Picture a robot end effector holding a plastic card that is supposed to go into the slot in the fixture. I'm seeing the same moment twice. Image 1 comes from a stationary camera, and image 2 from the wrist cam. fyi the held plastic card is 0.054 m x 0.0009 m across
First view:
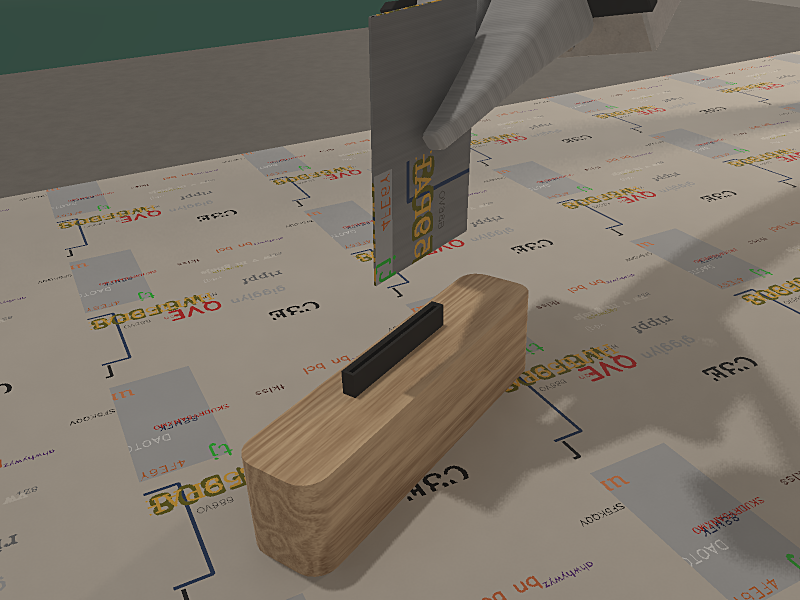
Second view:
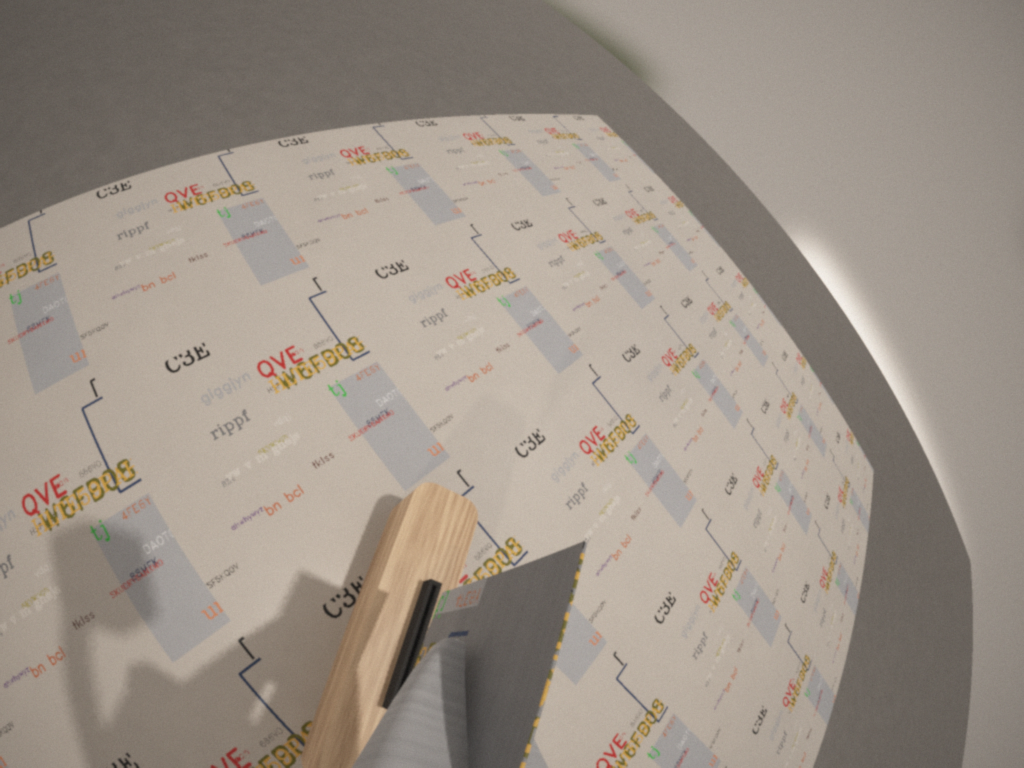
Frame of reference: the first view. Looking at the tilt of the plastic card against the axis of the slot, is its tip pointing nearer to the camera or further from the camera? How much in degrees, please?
further, 1.6 deg
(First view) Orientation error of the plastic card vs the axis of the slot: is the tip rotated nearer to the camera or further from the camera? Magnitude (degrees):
further, 1.6 deg
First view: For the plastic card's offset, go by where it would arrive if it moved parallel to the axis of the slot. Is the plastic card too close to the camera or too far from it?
Too far
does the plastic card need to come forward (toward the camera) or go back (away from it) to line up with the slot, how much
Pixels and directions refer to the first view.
forward, 2.5 mm
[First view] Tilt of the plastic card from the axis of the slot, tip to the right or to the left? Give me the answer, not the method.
left
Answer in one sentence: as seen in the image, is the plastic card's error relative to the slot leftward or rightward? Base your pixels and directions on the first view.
Its error is rightward.
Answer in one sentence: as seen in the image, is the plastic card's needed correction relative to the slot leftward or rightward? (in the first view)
Its needed correction is leftward.
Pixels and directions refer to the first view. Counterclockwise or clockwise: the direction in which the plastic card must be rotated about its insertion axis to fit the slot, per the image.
counterclockwise
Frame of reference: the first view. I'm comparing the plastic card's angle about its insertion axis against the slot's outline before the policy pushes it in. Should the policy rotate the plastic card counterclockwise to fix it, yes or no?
Yes.
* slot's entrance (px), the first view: (395, 335)
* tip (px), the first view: (423, 256)
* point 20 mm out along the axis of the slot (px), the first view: (393, 288)
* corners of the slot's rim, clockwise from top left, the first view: (349, 369), (432, 304), (436, 305), (353, 370)
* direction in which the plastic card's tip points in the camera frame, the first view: [0.00, 0.86, 0.51]
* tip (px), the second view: (416, 662)
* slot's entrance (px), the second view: (415, 645)
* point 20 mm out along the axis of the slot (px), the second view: (433, 646)
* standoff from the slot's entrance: 30.8 mm
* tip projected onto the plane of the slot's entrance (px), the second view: (391, 658)
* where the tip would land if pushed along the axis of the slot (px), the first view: (425, 330)
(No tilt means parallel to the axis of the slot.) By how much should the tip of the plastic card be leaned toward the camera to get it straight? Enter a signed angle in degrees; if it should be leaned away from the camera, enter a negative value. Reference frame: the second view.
2.6°
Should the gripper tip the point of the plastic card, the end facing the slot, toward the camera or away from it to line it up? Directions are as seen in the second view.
Toward the camera
